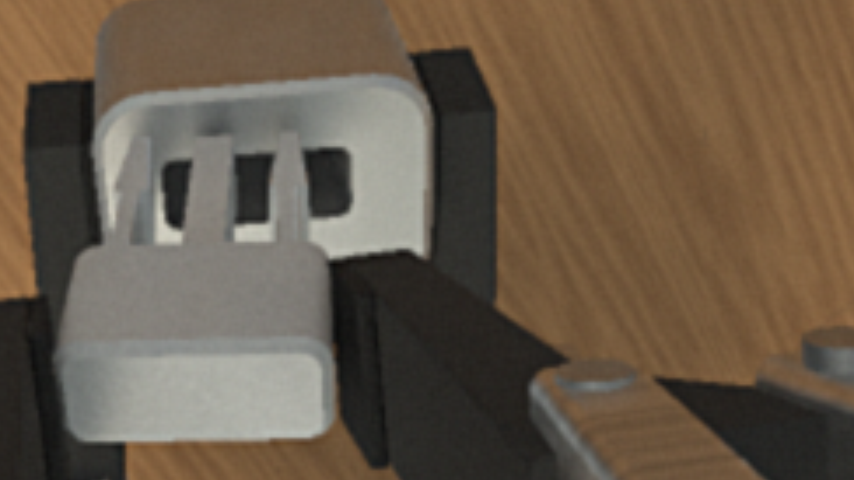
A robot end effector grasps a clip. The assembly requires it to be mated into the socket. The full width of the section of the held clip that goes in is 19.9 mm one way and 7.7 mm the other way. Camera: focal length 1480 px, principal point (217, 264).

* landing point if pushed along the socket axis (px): (216, 160)
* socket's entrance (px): (257, 189)
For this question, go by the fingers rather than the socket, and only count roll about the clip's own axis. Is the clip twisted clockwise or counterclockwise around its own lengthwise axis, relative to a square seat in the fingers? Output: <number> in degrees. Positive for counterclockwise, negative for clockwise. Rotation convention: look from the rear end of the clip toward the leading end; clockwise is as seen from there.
0
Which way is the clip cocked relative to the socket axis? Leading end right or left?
right
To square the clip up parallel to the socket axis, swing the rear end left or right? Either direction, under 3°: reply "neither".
right
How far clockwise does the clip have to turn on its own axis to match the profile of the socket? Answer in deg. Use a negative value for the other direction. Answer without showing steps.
0
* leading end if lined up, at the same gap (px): (258, 194)
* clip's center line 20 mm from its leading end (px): (206, 262)
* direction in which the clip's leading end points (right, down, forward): [0.05, -0.53, 0.85]
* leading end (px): (216, 165)
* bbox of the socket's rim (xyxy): [158, 145, 353, 231]
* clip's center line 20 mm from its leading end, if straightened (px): (228, 262)
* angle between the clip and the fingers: 22°
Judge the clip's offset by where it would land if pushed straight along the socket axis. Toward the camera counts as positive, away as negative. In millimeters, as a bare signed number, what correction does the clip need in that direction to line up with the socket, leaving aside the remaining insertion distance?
-4
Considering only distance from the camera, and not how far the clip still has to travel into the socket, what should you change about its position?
Move it farther from the camera
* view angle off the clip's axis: 28°
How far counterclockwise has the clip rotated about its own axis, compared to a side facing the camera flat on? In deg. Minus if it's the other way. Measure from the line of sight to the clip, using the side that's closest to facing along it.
9
